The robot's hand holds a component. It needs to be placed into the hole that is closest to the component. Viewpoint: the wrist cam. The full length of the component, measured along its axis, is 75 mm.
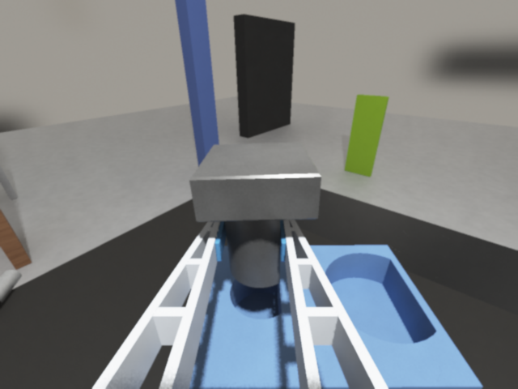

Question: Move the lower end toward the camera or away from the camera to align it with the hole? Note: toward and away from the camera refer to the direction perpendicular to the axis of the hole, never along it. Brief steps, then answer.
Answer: Lower end at [260, 263], hole at [261, 290]
Gap along the axis ≈ 18.9 mm
Pushed straight in, it lands at [261, 283]
Its miss has a component of 6.6 px away from the camera
Scale that way ≈ 1.16 px/mm
Offset = 6.6 / 1.16 = 5.7 mm
=> toward

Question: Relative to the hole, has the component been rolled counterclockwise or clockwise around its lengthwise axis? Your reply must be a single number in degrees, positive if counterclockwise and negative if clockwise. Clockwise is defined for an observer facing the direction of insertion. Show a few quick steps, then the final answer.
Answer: Across its lower end, its midline runs from [236, 264] to [284, 263]
Matched to the hole, that would run from [236, 264] to [284, 263]
So it's rolled about 0°
=> 0

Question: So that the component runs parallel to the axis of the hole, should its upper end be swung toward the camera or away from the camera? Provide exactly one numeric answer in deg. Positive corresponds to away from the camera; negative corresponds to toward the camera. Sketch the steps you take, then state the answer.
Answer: If it were straight, the component would be seen about 46° from end-on
It's seen about 48° from end-on
Its upper end leans 48 - 46 = 2° away from the camera, so its lower end points toward the camera
=> -2

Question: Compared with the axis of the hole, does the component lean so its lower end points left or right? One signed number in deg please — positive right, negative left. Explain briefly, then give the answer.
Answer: Lower end at [260, 263]
50 mm back along its center line: [258, 197]
If it were straight, that would be at [259, 199]
The difference has a component of 1.9 px left
At about 1.73 px/mm, that's 1.9 / 1.73 = 1.1 mm
Its upper end leans asin(1.1 / 50) = 1° that way, so its lower end points right
=> 1

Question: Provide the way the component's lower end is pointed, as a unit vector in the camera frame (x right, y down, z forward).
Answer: [0.03, 0.90, 0.44]
